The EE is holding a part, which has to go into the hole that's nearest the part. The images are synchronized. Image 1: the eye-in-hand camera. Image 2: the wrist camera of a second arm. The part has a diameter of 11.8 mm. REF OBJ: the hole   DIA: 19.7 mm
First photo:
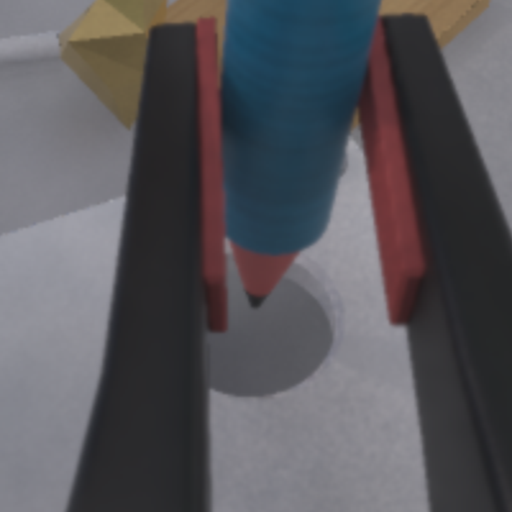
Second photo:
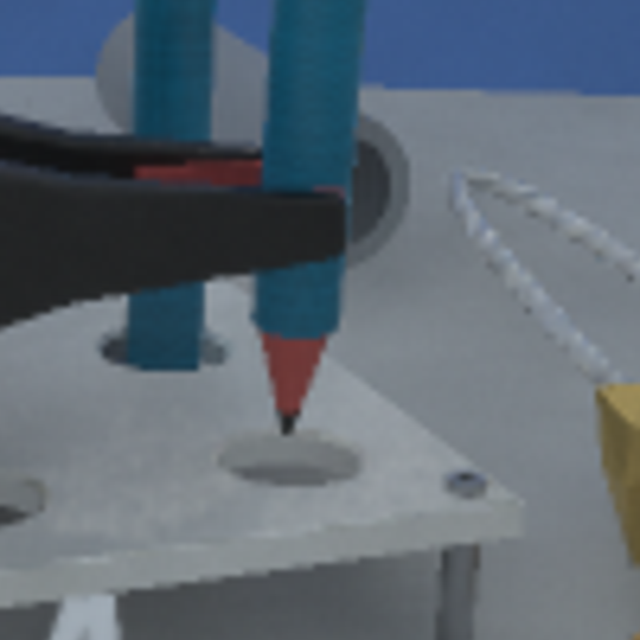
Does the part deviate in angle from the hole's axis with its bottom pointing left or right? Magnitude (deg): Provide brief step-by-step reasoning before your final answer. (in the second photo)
Bottom at [286, 434]
50 mm back along its center line: [313, 80]
If it were straight, that would be at [306, 70]
The difference has a component of 8.2 px right
At about 7.94 px/mm, that's 8.2 / 7.94 = 1.0 mm
Its upper end leans asin(1.0 / 50) = 1° that way, so its bottom points left
Final answer: 1° left
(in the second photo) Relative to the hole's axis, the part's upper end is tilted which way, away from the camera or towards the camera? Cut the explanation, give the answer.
towards
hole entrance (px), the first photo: [249, 315]
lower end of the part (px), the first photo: [255, 304]
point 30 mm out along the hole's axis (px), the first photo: [248, 133]
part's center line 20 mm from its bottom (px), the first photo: [273, 185]
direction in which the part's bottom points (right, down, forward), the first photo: [-0.05, 0.64, 0.77]
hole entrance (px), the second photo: [290, 455]
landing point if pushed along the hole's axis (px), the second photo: [285, 457]
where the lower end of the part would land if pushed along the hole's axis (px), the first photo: [255, 320]
